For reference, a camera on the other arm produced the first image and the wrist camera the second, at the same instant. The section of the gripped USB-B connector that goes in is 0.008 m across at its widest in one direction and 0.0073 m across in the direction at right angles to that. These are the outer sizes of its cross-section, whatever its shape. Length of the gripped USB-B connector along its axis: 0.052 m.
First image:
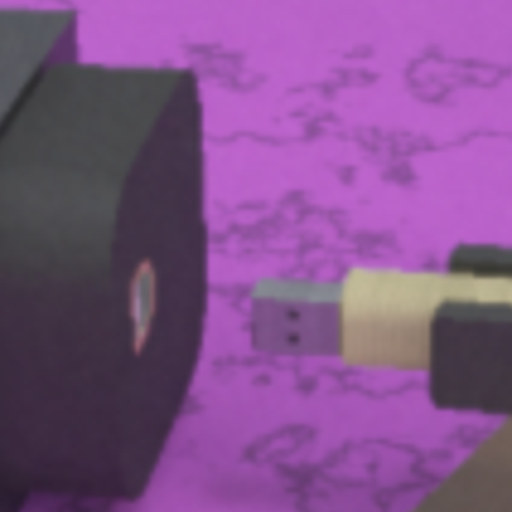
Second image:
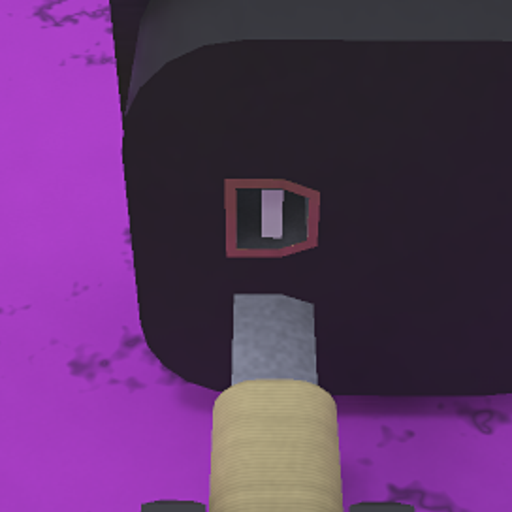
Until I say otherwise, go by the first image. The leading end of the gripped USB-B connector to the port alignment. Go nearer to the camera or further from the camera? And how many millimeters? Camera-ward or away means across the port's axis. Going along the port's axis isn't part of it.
0.0 mm
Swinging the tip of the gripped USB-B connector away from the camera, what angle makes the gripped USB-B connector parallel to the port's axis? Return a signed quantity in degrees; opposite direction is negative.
0
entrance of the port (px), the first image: [142, 301]
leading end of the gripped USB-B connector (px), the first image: [256, 310]
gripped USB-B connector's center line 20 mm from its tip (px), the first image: [406, 321]
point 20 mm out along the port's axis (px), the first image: [288, 312]
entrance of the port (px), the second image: [272, 219]
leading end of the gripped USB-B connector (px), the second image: [273, 323]
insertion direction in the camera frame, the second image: [0.01, -0.72, 0.70]
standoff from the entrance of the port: 15.6 mm
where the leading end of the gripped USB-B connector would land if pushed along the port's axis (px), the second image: [272, 218]
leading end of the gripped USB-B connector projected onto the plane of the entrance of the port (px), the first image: [142, 301]
